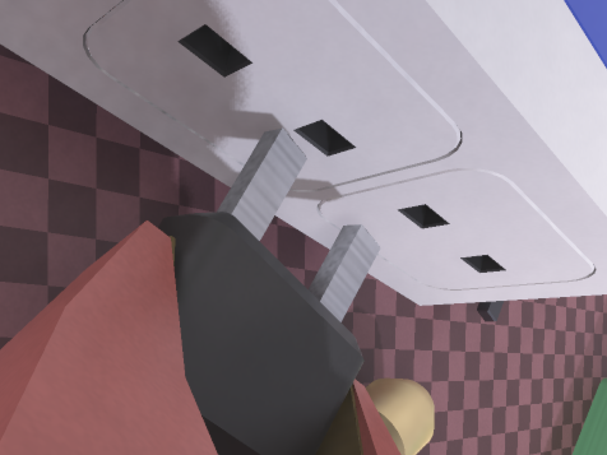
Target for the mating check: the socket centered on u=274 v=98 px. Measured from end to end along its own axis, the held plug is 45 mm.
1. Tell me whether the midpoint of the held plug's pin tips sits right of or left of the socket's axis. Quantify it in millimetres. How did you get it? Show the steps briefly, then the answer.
Tip at (328, 191), socket at (274, 98)
Gap along the axis ≈ 4.9 mm
Pushed straight in, it lands at (334, 163)
Its miss has a component of 72.3 px right
Scale that way ≈ 6.68 px/mm
Offset = 72.3 / 6.68 = 10.8 mm
Answer: Right, 10.8 mm
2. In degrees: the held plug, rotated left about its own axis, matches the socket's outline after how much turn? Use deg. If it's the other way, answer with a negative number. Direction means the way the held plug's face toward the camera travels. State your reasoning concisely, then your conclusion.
Across its tip, its midline runs from (274, 127) to (372, 245)
Matched to the socket, that would run from (274, 127) to (373, 245)
So it's rolled about 1° right
Answer: 1
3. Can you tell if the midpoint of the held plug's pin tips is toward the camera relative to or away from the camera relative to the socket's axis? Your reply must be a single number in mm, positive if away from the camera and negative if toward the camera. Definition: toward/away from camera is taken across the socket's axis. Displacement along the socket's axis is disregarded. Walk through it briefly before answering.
Tip at (328, 191), socket at (274, 98)
Gap along the axis ≈ 4.9 mm
Pushed straight in, it lands at (334, 163)
Its miss has a component of 49.9 px away from the camera
Scale that way ≈ 3.62 px/mm
Offset = 49.9 / 3.62 = 13.8 mm
Answer: 13.8
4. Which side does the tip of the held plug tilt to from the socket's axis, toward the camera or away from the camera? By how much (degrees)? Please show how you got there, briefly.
If it were straight, the held plug would be seen about 64° from end-on
It's seen about 61° from end-on
Its tail end leans 64 - 61 = 3° toward the camera, so its tip points away from the camera
Answer: Away, 3 degrees
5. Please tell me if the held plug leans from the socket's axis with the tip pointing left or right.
Right
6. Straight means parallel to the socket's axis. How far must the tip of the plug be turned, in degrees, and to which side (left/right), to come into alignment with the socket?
16 degrees, left
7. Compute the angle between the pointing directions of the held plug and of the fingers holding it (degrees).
38 degrees
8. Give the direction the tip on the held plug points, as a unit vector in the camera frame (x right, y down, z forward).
[0.48, -0.86, 0.18]
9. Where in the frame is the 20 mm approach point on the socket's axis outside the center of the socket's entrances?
(242, 232)
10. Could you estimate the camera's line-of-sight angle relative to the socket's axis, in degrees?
58 degrees
